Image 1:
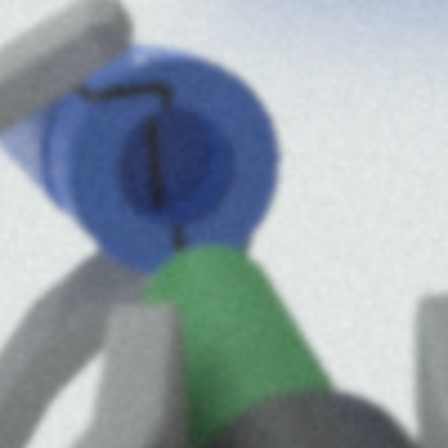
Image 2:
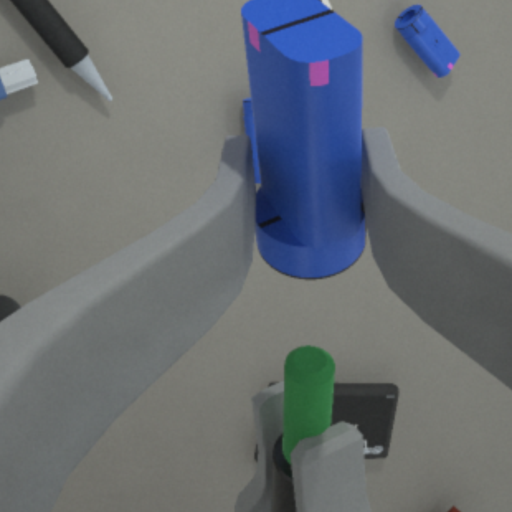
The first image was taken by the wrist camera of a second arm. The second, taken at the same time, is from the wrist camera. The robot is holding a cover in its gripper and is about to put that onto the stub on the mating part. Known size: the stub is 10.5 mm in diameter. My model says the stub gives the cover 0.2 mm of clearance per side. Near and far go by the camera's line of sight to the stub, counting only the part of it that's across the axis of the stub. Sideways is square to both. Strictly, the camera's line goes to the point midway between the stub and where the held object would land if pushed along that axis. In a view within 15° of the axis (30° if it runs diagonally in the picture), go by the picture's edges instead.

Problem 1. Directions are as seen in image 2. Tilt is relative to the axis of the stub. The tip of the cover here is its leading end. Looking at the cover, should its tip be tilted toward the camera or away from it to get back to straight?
toward
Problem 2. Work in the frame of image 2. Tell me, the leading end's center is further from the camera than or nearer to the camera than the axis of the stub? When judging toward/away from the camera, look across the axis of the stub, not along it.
further
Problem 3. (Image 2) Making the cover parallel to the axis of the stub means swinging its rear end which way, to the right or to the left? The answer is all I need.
right
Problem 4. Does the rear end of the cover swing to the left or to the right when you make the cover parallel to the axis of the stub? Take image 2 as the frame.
right
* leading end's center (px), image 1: [175, 168]
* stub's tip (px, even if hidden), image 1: [204, 301]
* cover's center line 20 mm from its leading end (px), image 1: [127, 134]
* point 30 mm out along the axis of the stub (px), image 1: [142, 178]
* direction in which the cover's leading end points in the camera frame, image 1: [0.26, 0.25, -0.93]
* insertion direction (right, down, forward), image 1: [0.19, 0.38, -0.90]
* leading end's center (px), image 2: [310, 237]
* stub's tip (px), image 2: [310, 359]
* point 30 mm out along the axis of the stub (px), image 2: [315, 246]
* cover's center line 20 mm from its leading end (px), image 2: [306, 155]
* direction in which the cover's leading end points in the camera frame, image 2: [0.08, 0.78, 0.62]
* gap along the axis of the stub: 29.6 mm
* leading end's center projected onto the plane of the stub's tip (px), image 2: [305, 347]
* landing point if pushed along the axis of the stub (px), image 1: [243, 287]
